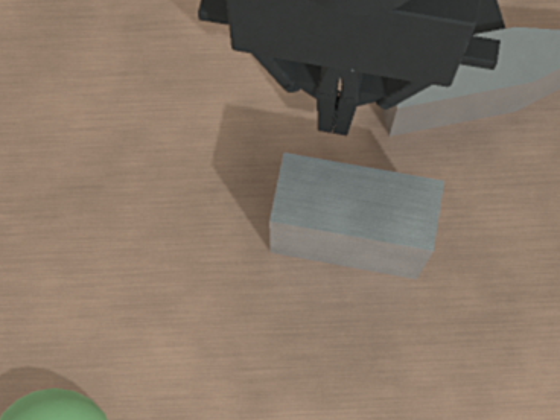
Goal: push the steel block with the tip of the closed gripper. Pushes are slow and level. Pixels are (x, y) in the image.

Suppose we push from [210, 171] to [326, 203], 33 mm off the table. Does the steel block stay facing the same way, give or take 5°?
Yes.

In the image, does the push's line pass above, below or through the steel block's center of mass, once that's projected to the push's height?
Through it
